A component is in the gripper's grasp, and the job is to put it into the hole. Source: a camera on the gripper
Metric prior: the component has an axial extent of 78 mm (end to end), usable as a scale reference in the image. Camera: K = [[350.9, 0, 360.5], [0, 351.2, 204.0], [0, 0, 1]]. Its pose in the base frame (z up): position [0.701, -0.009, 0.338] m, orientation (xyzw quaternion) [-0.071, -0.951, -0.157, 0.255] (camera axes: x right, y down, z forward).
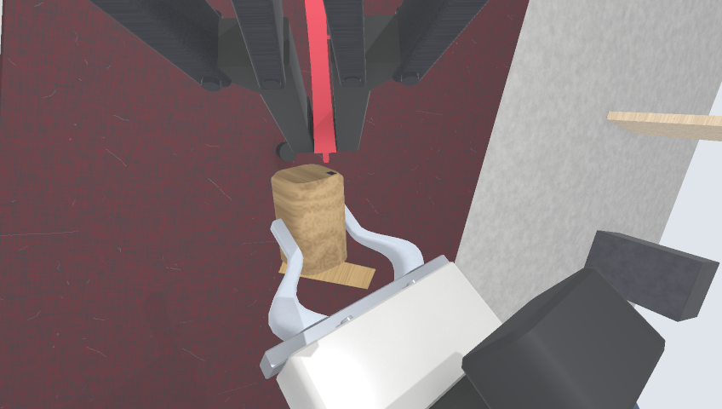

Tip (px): [326, 161]
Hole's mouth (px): [331, 173]
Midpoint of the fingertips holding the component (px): [325, 136]
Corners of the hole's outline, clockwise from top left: [325, 172], [331, 171], [337, 173], [331, 175]
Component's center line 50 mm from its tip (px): [317, 33]
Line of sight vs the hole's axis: 73°
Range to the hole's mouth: 15.4 cm
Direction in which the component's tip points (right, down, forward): [0.03, 0.93, 0.38]
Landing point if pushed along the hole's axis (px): [327, 172]
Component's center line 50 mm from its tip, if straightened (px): [318, 33]
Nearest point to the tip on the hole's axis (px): [330, 162]
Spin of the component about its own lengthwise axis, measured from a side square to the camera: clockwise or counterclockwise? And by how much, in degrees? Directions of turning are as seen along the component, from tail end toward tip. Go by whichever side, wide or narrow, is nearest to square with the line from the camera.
Unclear from this view: probably between 32° clockwise and 19° counterclockwise. A closer look or another angle would help.
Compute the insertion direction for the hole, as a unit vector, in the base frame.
[0.00, 1.00, -0.06]
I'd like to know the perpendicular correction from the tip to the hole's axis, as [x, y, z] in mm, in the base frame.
[-1.3, 0.1, 1.3]
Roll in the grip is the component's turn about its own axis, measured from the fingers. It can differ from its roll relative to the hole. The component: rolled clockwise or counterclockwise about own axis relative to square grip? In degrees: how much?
Hard to tell from this view: somewhere between 32° clockwise and 18° counterclockwise. I'd look again from closer, or from another side.
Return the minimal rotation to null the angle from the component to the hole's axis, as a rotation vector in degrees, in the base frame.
[0, 0, 0]
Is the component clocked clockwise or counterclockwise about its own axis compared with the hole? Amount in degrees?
Can't tell exactly from this view: somewhere between 57° clockwise and 7° clockwise. A closer look or another angle would help.
